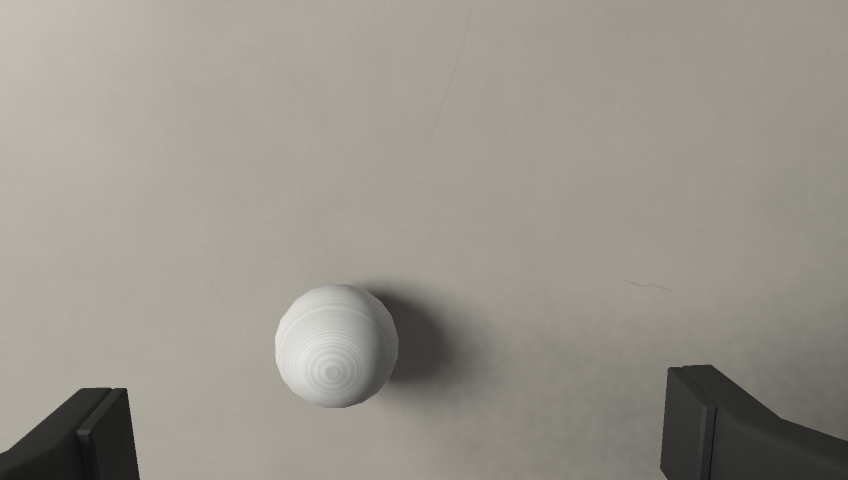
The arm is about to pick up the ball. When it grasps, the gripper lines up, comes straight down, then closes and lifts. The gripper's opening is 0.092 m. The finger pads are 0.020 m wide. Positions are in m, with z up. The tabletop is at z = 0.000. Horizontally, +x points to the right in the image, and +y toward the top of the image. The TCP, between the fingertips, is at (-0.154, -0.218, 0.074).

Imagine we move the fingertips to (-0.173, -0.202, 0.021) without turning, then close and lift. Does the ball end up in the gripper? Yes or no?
No

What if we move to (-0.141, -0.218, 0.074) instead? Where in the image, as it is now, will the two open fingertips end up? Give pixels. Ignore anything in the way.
(214, 437) and (736, 416)

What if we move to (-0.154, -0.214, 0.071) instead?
(139, 413) and (657, 393)
